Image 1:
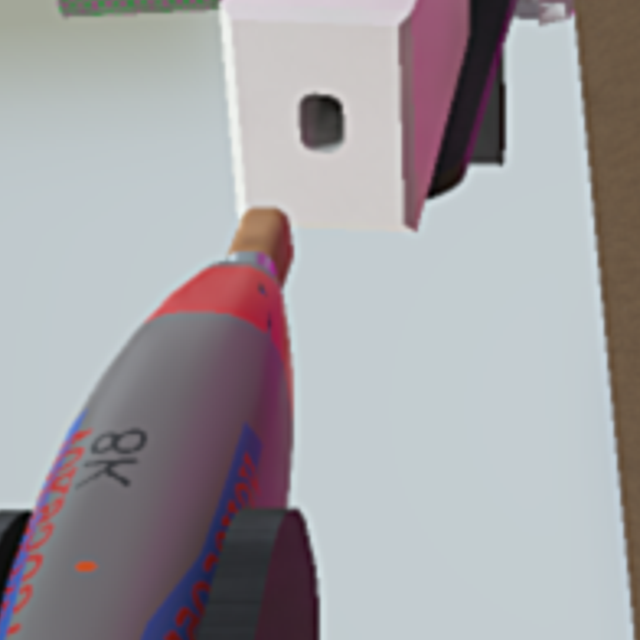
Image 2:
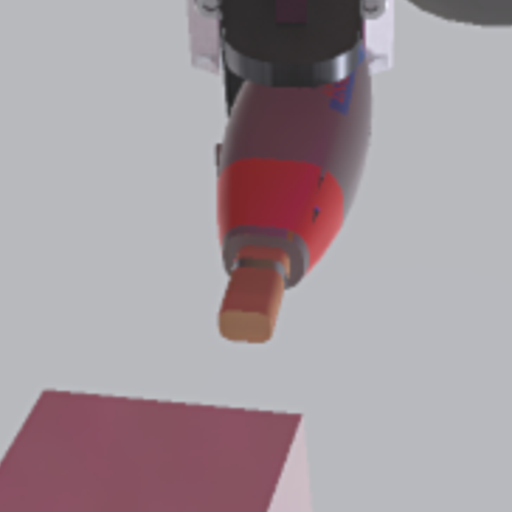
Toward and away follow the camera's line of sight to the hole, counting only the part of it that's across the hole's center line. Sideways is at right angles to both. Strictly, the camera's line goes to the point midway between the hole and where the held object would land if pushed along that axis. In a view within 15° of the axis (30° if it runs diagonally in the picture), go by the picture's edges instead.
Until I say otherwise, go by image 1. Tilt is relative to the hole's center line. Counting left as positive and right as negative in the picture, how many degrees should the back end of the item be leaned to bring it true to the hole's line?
3°

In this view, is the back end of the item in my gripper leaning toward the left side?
No

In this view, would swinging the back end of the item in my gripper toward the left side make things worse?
No

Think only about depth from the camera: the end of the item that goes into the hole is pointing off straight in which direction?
Toward the camera

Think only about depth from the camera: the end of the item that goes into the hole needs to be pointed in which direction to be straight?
Away from the camera

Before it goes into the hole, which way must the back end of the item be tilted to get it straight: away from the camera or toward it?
The back end must be tilted 4° toward the camera.

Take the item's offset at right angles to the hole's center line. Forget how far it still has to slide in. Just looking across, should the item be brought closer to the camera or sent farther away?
closer
